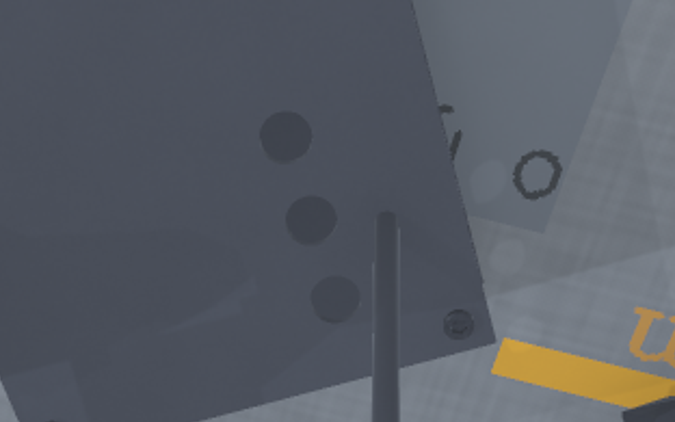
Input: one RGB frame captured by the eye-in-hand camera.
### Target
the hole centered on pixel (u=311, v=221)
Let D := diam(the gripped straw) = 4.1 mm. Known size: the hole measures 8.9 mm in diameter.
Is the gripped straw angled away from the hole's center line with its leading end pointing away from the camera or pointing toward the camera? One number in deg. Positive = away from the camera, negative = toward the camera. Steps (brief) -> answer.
If it were straight, the gripped straw would be seen about 18° from end-on
It's seen about 34° from end-on
Its back end leans 34 - 18 = 16° away from the camera, so its leading end points toward the camera
Answer: -16

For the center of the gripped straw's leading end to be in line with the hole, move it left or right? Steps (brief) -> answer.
Leading end at (386, 221), hole at (311, 221)
Gap along the axis ≈ 1.0 mm
Pushed straight in, it lands at (386, 219)
Its miss has a component of 75.2 px right
Scale that way ≈ 5.9 px/mm
Offset = 75.2 / 5.9 = 12.7 mm
Answer: left
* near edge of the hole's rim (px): (311, 195)
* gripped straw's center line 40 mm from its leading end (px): (385, 373)
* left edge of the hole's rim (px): (285, 221)
